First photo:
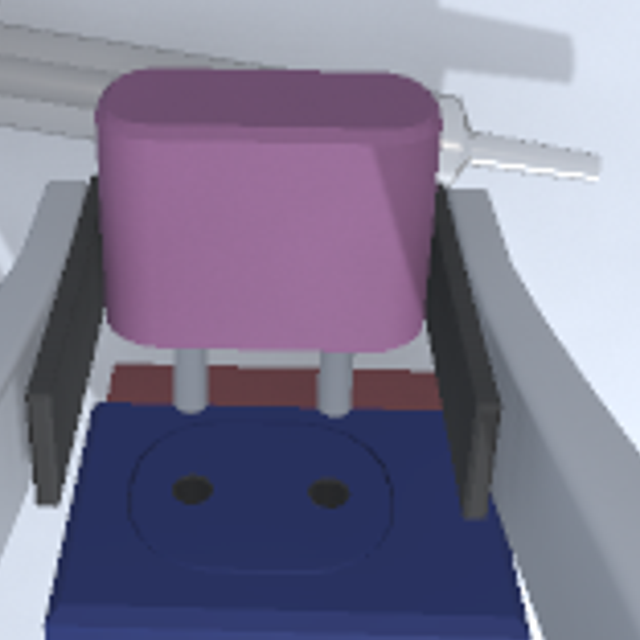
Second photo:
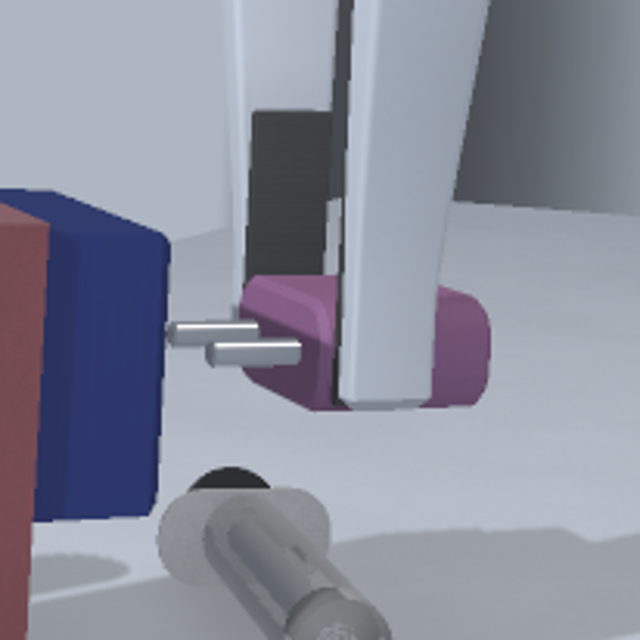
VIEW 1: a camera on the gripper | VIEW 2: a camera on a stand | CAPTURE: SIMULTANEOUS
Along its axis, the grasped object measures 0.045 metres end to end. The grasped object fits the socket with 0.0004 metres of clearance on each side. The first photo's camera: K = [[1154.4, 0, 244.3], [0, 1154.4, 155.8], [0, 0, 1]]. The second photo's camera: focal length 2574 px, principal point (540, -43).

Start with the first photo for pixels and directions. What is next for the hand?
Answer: It's lined up and straight, so push it straight in.
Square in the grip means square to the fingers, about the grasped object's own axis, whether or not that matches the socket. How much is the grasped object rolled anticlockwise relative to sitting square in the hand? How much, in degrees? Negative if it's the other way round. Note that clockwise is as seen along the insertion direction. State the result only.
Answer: 0
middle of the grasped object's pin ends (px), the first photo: (262, 406)
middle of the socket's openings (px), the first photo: (260, 491)
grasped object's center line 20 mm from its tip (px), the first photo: (265, 281)
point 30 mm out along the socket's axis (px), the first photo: (264, 313)
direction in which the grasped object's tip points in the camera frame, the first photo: [-0.01, 0.89, 0.46]
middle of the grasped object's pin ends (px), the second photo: (188, 343)
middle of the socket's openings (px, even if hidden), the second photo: (100, 345)
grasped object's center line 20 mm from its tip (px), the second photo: (304, 341)
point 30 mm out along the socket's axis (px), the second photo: (276, 341)
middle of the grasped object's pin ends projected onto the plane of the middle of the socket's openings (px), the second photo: (100, 345)
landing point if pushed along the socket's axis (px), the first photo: (260, 491)
